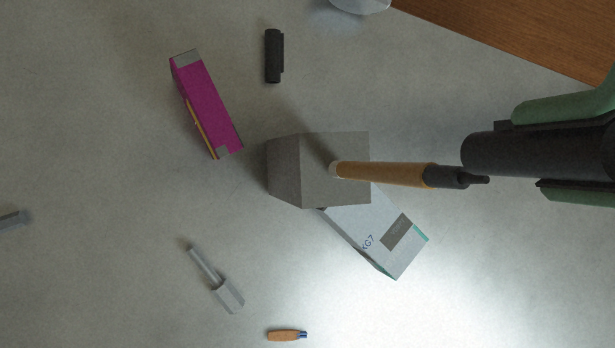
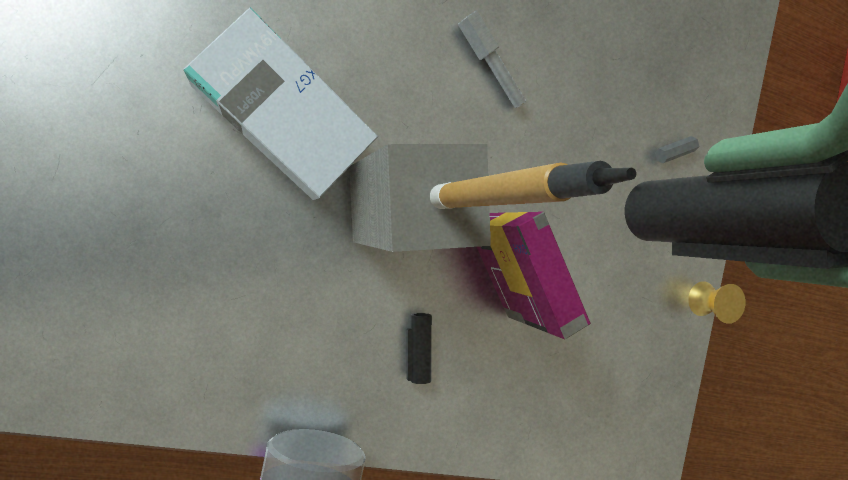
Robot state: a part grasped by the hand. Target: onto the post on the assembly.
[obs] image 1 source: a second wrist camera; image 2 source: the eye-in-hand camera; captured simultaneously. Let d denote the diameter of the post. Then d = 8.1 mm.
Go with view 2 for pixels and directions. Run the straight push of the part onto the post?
No. Shift the part 7.8 mm up in the image and 3.3 mm towards the camera. Then guide it straight on.
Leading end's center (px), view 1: x=477, y=153
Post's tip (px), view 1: x=486, y=179
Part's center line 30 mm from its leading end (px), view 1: x=579, y=151
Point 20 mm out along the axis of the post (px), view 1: x=547, y=184
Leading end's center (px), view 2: x=648, y=211
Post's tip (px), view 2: x=631, y=173
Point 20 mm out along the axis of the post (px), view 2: x=710, y=164
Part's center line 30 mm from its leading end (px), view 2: x=787, y=208
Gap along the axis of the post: 0.7 mm
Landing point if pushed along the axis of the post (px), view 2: x=646, y=211
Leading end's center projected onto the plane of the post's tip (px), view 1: x=475, y=153
